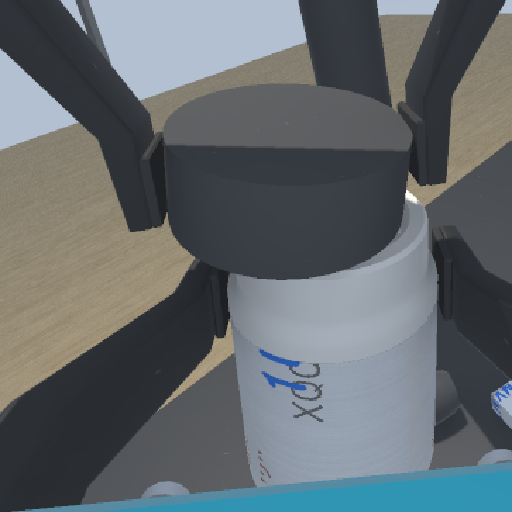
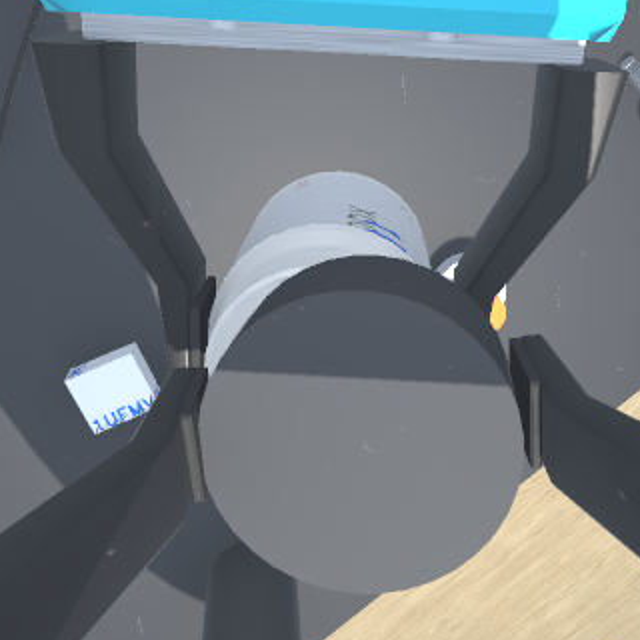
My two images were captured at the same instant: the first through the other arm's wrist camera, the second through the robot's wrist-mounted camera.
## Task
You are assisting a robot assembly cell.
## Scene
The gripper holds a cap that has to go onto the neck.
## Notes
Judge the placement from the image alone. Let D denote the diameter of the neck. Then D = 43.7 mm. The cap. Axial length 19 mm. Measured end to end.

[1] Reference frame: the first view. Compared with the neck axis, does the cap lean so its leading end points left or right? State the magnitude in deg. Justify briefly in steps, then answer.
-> Leading end at (289, 202)
10 mm back along its center line: (291, 162)
If it were straight, that would be at (286, 160)
The difference has a component of 4.5 px right
At about 4.7 px/mm, that's 4.5 / 4.7 = 1.0 mm
Its back end leans asin(1.0 / 10) = 6° that way, so its leading end points left
So: Left, 6 degrees
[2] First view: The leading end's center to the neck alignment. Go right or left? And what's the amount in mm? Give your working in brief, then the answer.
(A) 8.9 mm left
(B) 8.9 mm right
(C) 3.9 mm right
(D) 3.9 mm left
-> Leading end at (289, 202), neck at (330, 214)
Gap along the axis ≈ 3.9 mm
Pushed straight on, it lands at (291, 217)
Its miss has a component of 39.9 px left
Scale that way ≈ 4.49 px/mm
Offset = 39.9 / 4.49 = 8.9 mm
So: B
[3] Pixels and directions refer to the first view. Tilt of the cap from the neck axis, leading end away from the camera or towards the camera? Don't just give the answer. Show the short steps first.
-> If it were straight, the cap would be seen about 62° from end-on
It's seen about 57° from end-on
Its back end leans 62 - 57 = 5° towards the camera, so its leading end points away from the camera
So: Away
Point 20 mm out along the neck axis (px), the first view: (326, 131)
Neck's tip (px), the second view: (321, 378)
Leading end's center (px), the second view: (370, 389)
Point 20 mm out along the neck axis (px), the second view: (313, 443)
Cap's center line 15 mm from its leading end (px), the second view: (361, 433)
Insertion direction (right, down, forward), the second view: [-0.03, -0.23, 0.97]
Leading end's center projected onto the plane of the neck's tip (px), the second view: (370, 378)
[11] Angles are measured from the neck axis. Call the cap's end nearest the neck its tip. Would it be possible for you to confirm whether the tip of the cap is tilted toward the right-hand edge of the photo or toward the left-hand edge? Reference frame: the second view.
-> It is tilted toward the right-hand edge.
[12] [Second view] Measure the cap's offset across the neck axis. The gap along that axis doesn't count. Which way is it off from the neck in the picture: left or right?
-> Right
